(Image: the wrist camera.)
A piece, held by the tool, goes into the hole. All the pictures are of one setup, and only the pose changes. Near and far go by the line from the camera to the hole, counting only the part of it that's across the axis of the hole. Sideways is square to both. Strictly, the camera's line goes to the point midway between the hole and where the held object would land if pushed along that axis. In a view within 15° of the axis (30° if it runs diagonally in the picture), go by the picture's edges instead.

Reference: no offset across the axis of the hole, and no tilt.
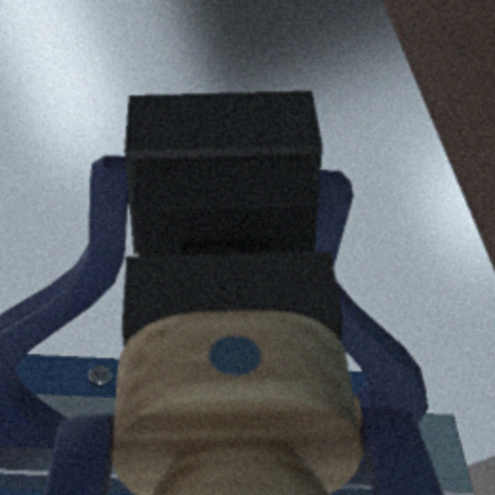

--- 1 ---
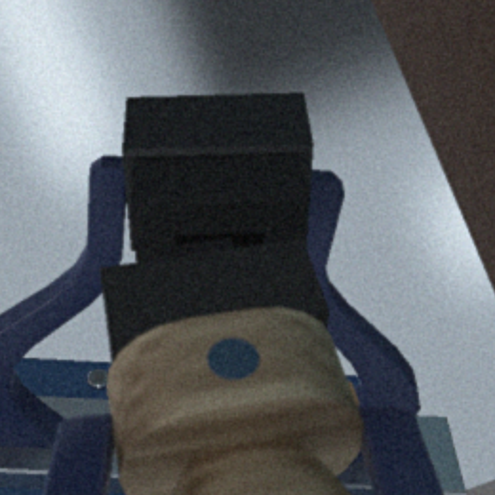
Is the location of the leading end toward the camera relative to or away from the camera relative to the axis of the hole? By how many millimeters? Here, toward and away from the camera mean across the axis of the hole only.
3 mm toward
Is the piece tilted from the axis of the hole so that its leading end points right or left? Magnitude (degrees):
10° left
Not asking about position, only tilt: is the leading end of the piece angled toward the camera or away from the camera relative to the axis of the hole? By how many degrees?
4° toward
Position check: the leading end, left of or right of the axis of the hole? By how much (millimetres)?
4 mm left
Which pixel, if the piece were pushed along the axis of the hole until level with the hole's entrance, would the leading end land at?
(191, 227)

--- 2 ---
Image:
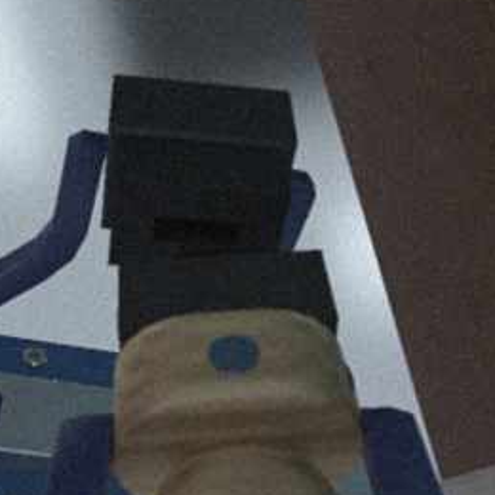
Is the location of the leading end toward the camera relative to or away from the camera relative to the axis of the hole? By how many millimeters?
0 mm
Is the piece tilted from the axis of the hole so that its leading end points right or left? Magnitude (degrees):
3° left
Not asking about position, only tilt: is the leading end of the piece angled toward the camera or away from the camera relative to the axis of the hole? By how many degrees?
0°
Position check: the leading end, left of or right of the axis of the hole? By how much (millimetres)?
2 mm right
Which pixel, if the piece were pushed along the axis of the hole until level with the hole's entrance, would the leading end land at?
(214, 229)

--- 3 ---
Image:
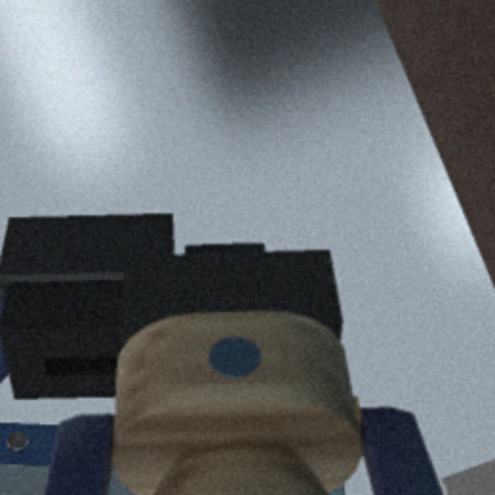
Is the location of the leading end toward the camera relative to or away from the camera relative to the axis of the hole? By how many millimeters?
25 mm toward
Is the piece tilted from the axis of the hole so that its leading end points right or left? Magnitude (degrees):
1° left
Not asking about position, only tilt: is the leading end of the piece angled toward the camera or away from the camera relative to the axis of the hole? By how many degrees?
1° toward
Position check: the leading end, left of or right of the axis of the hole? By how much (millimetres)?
18 mm right
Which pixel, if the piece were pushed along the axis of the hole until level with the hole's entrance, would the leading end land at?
(224, 242)

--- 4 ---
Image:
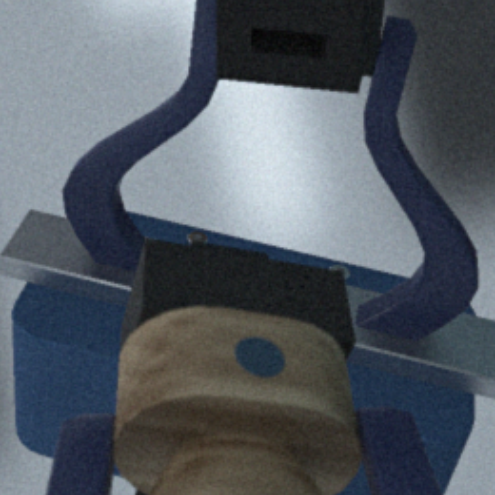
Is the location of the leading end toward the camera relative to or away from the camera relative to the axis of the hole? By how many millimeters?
11 mm away
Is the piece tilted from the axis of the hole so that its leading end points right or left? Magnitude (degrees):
16° left
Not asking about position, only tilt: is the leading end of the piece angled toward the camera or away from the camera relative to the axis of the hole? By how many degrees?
1° toward
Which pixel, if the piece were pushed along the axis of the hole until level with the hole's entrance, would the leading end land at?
(281, 109)

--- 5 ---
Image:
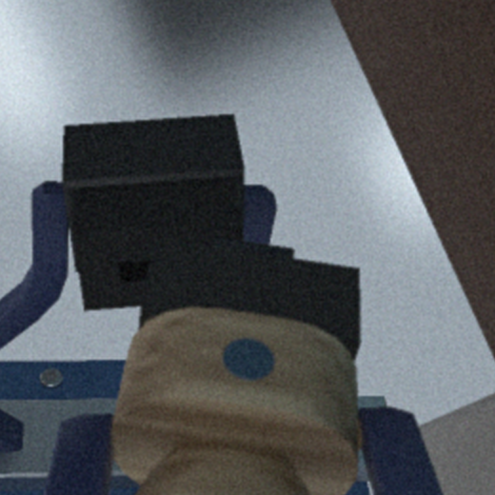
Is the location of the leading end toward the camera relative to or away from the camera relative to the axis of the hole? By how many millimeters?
9 mm toward
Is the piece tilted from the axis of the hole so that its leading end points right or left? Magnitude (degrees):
11° right
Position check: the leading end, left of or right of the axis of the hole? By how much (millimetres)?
13 mm right
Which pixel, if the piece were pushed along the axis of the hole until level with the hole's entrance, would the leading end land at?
(246, 209)

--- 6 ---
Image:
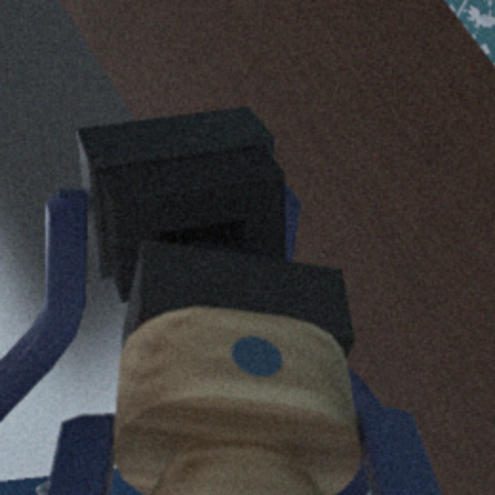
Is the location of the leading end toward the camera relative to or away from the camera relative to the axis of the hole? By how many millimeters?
1 mm away
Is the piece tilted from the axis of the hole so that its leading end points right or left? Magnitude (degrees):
18° right
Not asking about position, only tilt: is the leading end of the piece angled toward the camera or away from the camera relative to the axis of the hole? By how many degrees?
9° toward
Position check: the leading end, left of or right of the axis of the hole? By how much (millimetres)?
2 mm right
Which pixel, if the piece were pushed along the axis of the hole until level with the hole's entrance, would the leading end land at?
(219, 240)

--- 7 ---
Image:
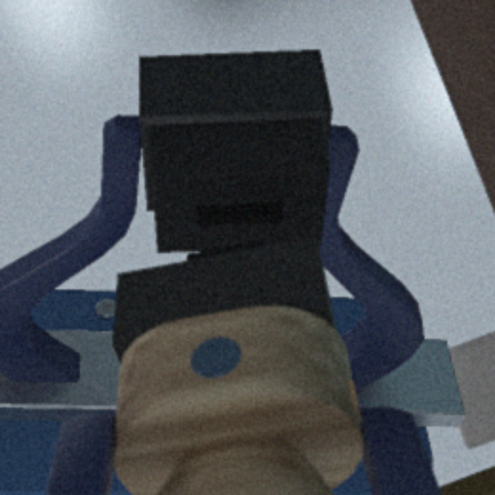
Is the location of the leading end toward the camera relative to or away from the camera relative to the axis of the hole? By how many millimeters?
0 mm
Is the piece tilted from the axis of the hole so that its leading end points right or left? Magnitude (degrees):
1° right
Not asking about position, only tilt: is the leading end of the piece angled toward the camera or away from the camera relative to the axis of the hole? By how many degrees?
7° away
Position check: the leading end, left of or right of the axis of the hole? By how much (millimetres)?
2 mm left
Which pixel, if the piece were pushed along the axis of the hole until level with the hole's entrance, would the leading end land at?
(224, 214)
